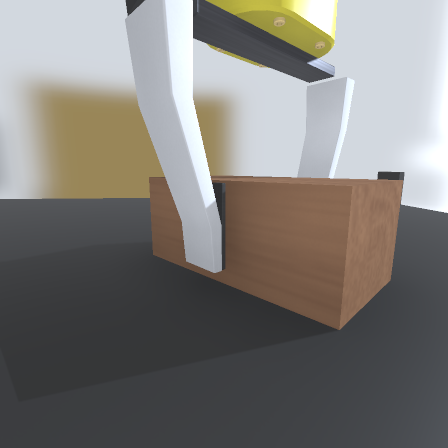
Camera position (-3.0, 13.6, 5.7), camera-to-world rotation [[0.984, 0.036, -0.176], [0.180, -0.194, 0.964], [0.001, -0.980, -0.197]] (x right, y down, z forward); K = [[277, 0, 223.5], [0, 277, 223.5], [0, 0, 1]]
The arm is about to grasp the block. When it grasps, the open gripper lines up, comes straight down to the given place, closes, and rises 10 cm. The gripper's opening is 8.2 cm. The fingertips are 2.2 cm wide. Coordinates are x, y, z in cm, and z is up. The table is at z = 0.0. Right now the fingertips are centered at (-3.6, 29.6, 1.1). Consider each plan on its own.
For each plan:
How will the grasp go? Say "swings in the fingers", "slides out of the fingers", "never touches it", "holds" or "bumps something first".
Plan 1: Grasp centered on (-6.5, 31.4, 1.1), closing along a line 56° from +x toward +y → holds
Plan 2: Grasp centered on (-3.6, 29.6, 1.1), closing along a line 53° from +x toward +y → holds
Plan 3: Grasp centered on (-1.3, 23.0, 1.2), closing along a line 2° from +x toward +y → slides out of the fingers
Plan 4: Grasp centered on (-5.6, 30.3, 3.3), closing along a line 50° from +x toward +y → holds
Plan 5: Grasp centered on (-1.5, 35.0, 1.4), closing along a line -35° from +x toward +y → never touches it
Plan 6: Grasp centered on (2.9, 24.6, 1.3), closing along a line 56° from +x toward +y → never touches it
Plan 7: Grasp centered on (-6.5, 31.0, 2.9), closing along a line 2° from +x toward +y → bumps something first
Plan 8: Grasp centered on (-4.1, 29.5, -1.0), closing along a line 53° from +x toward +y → bumps something first
